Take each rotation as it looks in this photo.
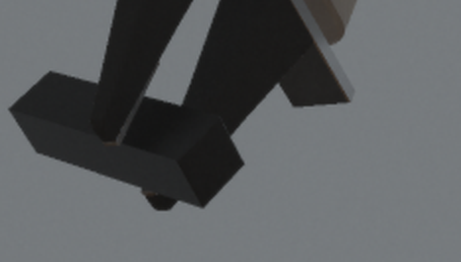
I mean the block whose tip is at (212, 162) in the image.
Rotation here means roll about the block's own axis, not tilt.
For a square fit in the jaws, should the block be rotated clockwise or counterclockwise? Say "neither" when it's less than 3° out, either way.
Counterclockwise
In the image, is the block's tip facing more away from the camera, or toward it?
Toward
